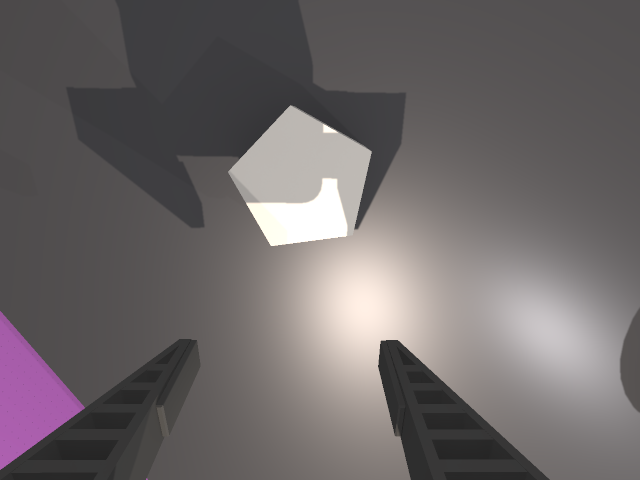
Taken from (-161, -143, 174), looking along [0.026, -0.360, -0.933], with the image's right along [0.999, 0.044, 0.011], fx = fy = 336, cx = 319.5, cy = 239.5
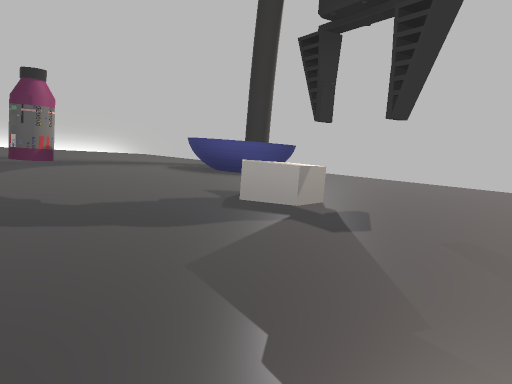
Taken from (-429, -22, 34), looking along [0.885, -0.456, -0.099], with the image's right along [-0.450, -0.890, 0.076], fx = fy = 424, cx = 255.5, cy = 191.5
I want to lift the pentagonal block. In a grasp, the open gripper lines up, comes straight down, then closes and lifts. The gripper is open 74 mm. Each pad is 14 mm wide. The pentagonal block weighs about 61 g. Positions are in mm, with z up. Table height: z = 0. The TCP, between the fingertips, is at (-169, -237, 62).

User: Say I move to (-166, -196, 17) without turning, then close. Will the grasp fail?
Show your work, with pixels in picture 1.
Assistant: Open fingertips: (226, 224) and (377, 225)
Their height above the table: 17 mm
Way in: clear.
The fingers overlap it by 9 mm from their tips.
Width at the pads: 46 mm
Once gripped, the pads press on it about 20° from head-on.
Weight: about 61 g
Center of mass: (303, 179), 22 mm horizontally from the middle of where it's gripped
The pads can hold that.
Answer: No

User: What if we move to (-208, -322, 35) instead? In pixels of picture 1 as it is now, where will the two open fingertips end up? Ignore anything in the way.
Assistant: (158, 438) and (287, 438)

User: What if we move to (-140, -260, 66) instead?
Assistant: (268, 405) and (441, 405)
